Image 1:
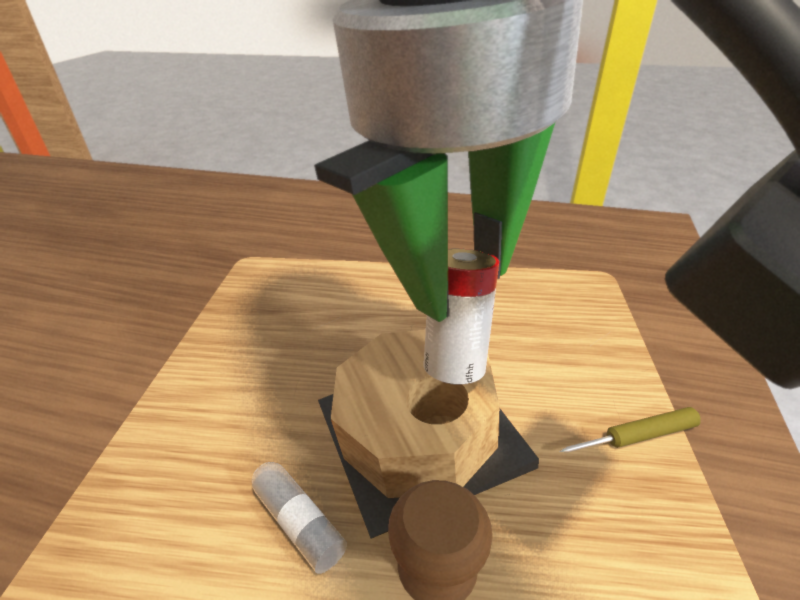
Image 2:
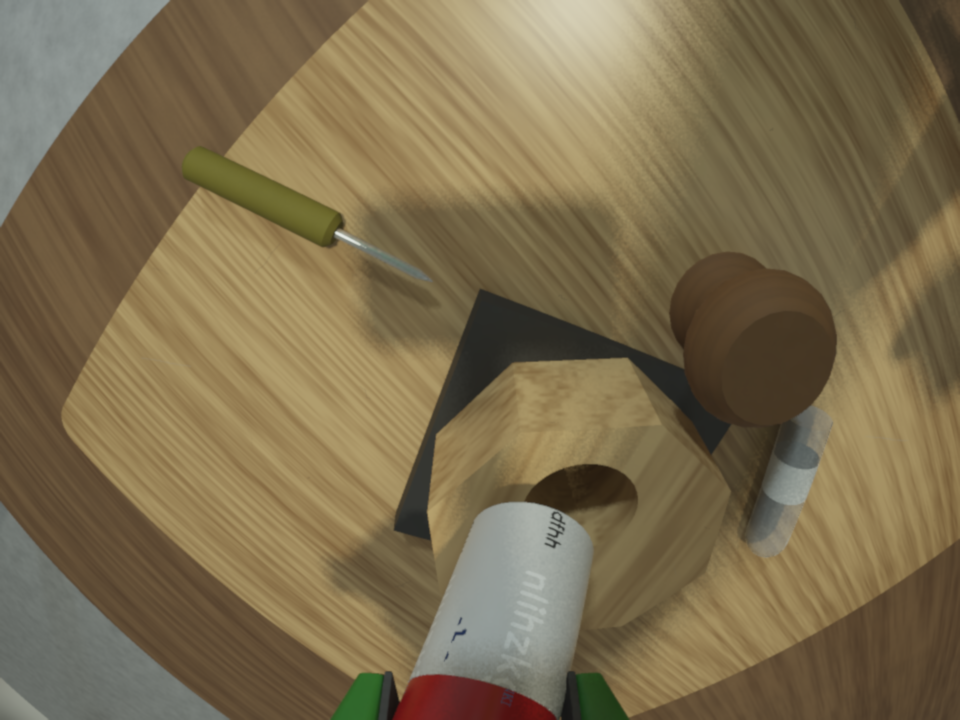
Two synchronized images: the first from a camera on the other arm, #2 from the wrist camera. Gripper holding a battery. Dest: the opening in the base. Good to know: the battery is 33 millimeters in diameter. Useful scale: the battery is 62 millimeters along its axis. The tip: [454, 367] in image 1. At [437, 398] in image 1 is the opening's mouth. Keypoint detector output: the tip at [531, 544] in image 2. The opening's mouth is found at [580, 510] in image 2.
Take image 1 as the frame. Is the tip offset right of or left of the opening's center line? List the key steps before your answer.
Tip at [454, 367], opening at [437, 398]
Gap along the axis ≈ 12.3 mm
Pushed straight in, it lands at [455, 382]
Its miss has a component of 19.0 px right
Scale that way ≈ 1.85 px/mm
Offset = 19.0 / 1.85 = 10.3 mm
So: right

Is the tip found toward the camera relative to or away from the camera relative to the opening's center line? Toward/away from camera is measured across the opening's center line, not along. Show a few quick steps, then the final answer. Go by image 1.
Image 1: tip at [454, 367], opening at [437, 398]
Image 2: tip at [531, 544], opening at [580, 510]
Let g be the gap along the axis, d the offset away from image 1's camera, and s the offset to the right in image 1
s ≈ 10.3 mm
In image 1 it looks 15.8 mm out along the axis: 0.63 g + 0.78 d - 0.02 s = 15.8
In image 2 it looks -14.5 mm across the axis (right is positive): -0.86 d - 0.51 s = -14.5
Solving: g = 12.1 mm, d = 10.8 mm
So: away

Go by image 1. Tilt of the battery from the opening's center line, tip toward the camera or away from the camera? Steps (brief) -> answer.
If it were straight, the battery would be seen about 43° from end-on
It's seen about 58° from end-on
Its tail end leans 58 - 43 = 15° away from the camera, so its tip points toward the camera
So: toward
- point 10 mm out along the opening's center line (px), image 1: [436, 386]
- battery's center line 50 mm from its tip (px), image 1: [462, 279]
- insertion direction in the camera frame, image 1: [0.12, 0.76, 0.64]
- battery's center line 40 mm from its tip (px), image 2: [491, 678]
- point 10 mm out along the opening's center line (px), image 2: [586, 534]
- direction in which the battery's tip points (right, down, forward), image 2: [0.28, -0.52, 0.81]
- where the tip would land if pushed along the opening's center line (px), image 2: [528, 512]

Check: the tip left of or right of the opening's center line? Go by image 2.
left

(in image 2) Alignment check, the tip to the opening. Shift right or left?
right

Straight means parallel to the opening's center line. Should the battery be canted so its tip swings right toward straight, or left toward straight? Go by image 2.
Left

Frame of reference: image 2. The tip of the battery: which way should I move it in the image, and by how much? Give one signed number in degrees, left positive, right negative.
17°
